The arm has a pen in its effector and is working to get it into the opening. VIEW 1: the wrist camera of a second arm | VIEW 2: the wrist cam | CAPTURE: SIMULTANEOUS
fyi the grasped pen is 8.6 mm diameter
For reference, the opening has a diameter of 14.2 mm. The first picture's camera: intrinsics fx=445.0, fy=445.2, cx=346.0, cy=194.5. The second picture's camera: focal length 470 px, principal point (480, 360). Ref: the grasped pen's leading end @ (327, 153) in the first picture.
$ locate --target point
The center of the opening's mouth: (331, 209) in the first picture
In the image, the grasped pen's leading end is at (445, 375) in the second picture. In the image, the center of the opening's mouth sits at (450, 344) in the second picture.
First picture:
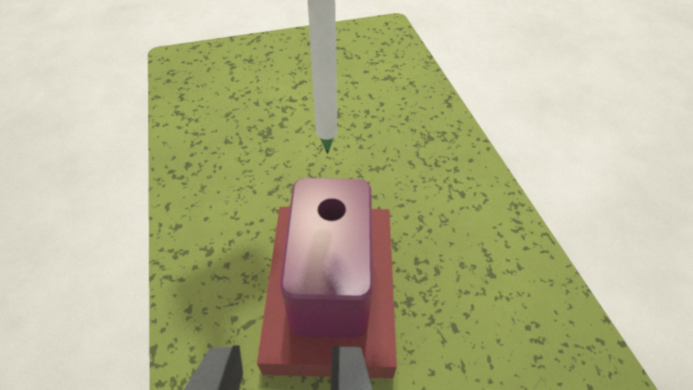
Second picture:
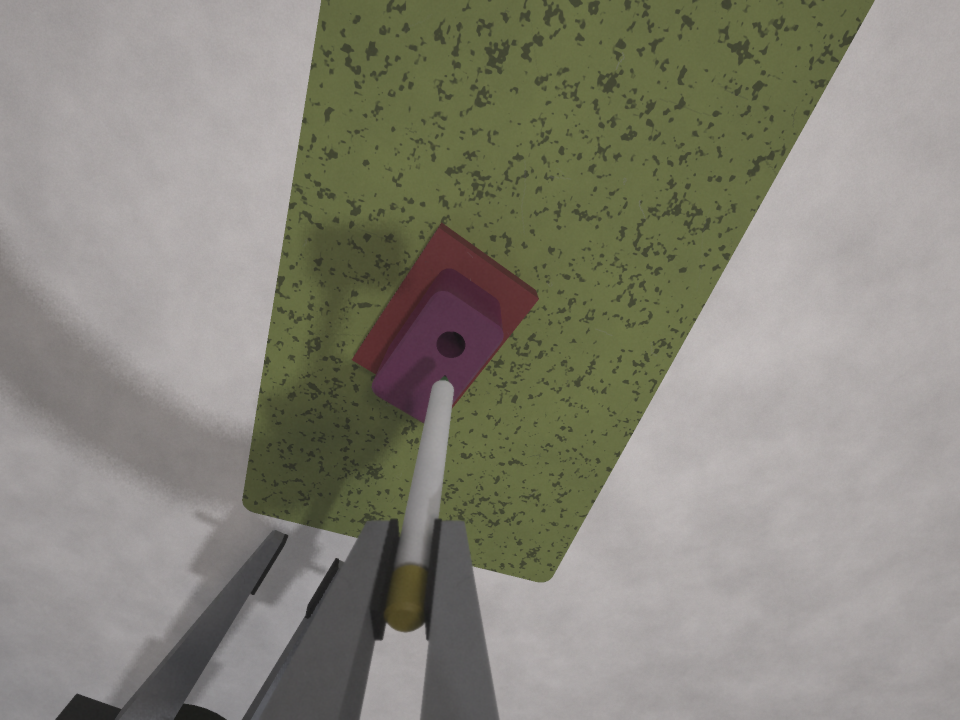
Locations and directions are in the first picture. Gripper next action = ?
It's lined up and straight, so push it straight in.
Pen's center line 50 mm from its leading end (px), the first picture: (323, 50)
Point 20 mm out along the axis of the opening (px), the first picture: (331, 183)
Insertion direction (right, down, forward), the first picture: [-0.01, 0.62, 0.78]
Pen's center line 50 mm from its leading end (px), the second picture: (433, 446)
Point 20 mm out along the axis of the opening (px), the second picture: (448, 362)
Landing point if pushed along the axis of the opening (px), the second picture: (450, 340)
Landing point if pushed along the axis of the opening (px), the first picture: (329, 206)
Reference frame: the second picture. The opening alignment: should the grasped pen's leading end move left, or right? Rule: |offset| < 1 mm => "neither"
neither
